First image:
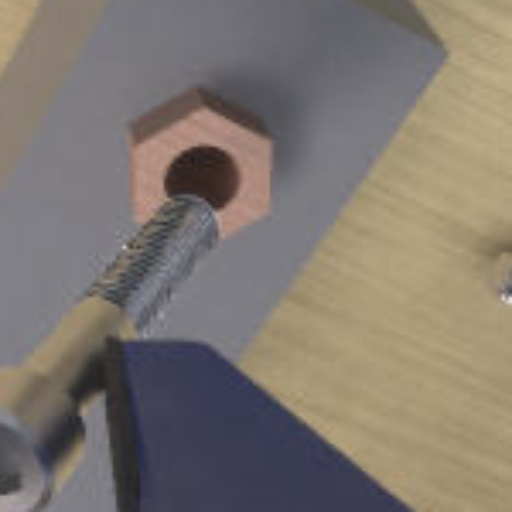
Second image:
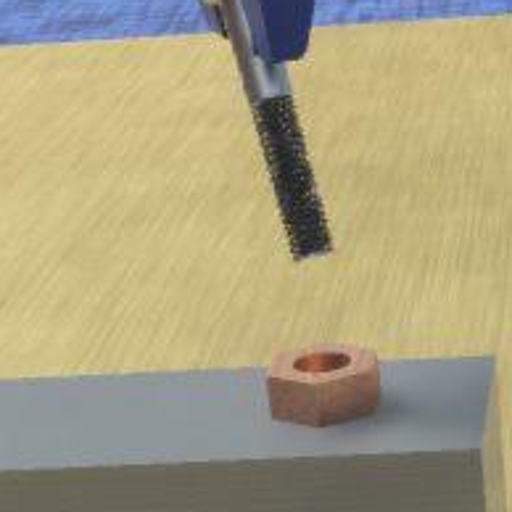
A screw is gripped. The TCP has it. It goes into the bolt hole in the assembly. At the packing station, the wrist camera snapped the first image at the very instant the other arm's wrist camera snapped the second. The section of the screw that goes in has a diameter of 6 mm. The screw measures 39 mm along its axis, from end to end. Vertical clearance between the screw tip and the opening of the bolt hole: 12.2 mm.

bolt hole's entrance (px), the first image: (202,180)
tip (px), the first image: (190,223)
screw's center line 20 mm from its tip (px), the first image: (101,331)
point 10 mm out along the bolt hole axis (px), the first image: (215,227)
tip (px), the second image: (315,259)
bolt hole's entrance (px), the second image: (322,362)
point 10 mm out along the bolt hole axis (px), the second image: (312,285)
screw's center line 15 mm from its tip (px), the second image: (282,140)
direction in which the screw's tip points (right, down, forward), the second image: [0.27, 0.96, 0.06]
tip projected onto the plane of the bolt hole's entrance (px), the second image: (326,353)
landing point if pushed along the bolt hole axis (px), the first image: (175,165)

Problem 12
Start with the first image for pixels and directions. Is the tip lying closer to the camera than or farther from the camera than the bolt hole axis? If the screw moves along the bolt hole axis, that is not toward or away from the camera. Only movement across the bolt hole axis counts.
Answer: closer

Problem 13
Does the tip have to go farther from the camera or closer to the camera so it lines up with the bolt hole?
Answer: farther

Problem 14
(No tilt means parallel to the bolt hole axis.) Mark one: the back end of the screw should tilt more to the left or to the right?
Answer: right

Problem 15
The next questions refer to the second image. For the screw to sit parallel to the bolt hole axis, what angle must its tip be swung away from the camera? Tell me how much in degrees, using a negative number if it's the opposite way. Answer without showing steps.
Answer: +25.0

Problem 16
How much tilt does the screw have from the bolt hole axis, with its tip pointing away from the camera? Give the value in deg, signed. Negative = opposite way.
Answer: -25.0
